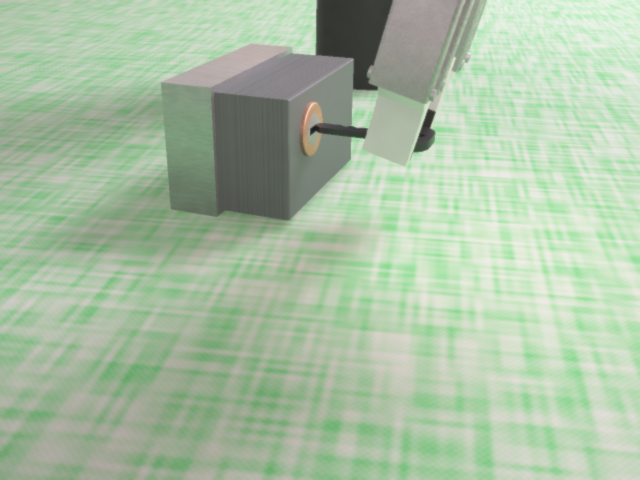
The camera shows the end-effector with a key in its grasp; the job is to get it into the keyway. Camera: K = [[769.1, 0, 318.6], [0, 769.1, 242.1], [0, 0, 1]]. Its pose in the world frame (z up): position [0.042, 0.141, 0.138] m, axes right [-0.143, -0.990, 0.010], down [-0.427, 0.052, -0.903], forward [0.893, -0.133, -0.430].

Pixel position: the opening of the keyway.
[313, 129]
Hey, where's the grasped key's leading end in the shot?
[316, 127]
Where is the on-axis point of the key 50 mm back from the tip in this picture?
[426, 140]
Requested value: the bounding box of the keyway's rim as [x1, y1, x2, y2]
[310, 123, 316, 136]
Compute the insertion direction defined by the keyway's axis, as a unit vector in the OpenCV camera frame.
[-0.94, -0.16, 0.31]
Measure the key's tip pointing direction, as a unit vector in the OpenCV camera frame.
[-0.94, -0.16, 0.32]
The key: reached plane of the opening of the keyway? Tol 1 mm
Yes
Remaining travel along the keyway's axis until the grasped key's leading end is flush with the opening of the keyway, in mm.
0.2 mm
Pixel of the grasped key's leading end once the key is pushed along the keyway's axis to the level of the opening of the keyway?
[315, 127]
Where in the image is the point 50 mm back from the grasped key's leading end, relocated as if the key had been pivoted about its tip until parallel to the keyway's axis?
[426, 140]
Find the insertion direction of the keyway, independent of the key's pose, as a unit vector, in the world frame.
[0.48, 0.88, 0.00]
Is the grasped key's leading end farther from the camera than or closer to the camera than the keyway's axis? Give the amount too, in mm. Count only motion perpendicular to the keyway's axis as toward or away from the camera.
Farther, 2.8 mm
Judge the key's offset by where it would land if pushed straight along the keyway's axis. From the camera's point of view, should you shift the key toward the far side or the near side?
The near side
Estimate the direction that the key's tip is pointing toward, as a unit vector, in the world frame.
[0.48, 0.87, 0.00]
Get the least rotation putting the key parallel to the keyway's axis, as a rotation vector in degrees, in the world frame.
[0, 0, 1]
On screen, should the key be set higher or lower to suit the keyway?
lower
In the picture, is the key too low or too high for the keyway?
It's too high in the picture.
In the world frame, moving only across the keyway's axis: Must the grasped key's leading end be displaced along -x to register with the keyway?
Yes
